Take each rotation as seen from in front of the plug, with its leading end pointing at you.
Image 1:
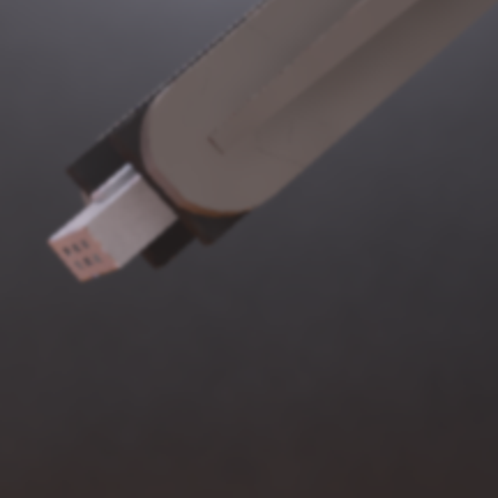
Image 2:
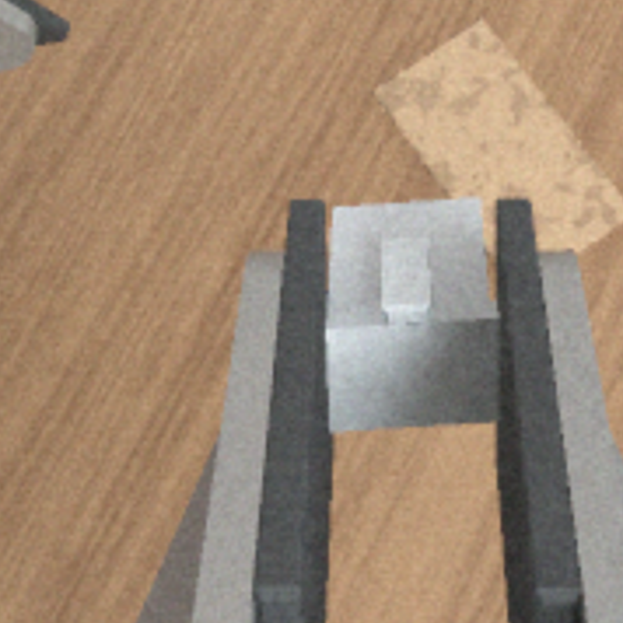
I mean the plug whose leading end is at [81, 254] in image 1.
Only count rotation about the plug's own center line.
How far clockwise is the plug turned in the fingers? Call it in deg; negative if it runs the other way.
+4.2
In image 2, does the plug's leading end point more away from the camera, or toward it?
Away
